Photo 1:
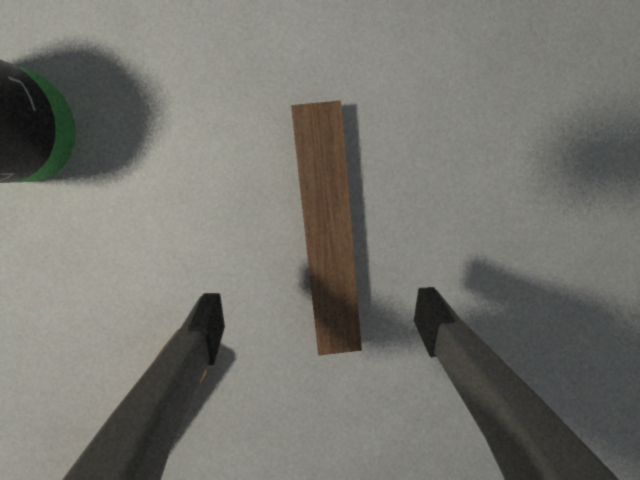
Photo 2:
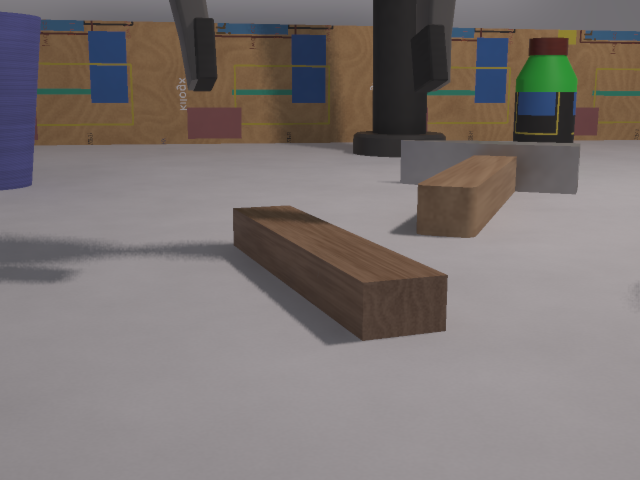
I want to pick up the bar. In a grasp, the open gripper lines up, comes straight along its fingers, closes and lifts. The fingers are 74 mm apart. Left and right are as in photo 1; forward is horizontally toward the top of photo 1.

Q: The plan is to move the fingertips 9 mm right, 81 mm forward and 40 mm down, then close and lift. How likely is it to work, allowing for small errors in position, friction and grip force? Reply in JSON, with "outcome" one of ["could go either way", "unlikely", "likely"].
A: {"outcome": "unlikely"}

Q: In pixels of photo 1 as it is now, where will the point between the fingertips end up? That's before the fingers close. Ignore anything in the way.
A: (335, 105)

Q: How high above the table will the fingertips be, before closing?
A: 23 mm
